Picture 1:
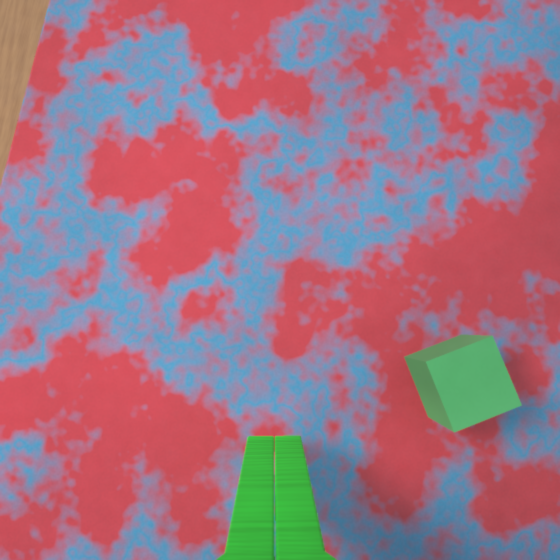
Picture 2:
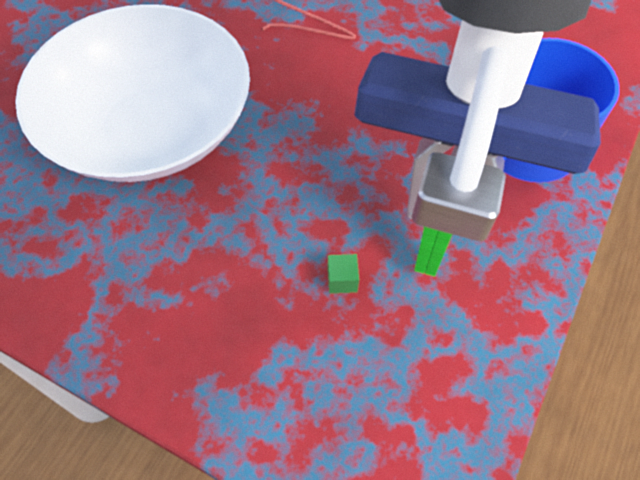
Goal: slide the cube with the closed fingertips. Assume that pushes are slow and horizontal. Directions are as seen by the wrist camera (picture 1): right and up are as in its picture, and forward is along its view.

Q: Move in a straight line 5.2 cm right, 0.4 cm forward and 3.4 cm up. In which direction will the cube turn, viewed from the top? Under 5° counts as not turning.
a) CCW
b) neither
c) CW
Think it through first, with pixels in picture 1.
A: The push goes from (274, 467) to (441, 353).
In picture 1, it goes mostly right.
The center of mass is at (458, 379). Projected to the push's height, it's at (462, 380).
The push's line passes above the center of mass.
Pushing right, above the center of mass, turns it clockwise.
Answer: c
